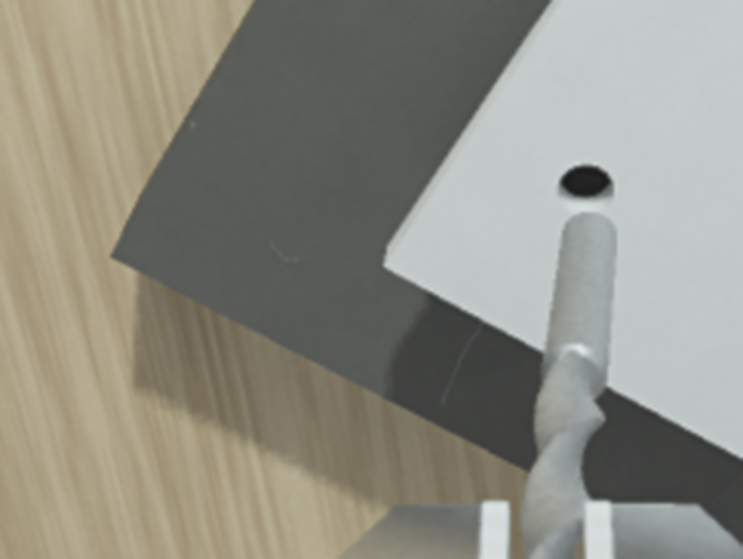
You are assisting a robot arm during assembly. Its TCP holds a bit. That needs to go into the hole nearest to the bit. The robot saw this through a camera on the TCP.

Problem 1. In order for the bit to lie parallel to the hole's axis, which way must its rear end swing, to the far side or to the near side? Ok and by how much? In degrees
5° to the far side
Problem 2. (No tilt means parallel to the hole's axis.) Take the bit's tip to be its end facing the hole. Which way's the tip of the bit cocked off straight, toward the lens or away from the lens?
Away
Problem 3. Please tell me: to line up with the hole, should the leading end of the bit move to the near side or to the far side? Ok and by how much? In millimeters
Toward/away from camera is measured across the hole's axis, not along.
4 mm to the far side
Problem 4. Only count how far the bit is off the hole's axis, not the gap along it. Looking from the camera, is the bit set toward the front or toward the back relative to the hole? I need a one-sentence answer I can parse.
It is set toward the front.
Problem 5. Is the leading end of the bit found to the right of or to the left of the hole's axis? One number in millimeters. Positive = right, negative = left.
0
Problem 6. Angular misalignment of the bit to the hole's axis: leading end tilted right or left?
right
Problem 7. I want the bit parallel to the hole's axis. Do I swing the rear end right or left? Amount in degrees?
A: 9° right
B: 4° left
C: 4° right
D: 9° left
C
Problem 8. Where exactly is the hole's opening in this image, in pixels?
(585, 190)
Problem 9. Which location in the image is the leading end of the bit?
(589, 235)
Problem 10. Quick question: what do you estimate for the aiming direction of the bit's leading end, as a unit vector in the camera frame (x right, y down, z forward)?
[0.07, -0.35, 0.93]
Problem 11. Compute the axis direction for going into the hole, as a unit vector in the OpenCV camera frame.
[0.00, -0.43, 0.90]
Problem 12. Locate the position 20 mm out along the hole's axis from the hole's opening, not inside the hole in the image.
(590, 282)
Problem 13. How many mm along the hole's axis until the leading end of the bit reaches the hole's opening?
17 mm
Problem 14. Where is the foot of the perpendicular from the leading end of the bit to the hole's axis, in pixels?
(589, 268)
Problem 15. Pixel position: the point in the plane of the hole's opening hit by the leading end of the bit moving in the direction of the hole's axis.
(586, 159)
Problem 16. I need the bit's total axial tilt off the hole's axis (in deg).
6
